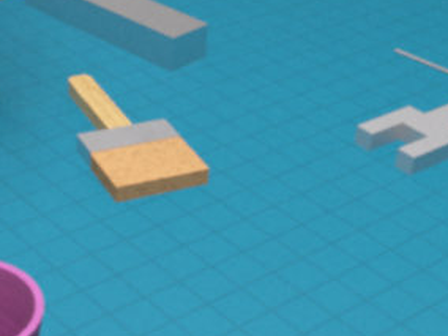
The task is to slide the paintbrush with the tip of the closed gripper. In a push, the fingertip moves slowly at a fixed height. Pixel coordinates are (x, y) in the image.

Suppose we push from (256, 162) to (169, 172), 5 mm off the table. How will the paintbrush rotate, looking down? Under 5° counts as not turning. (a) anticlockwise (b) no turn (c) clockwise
c
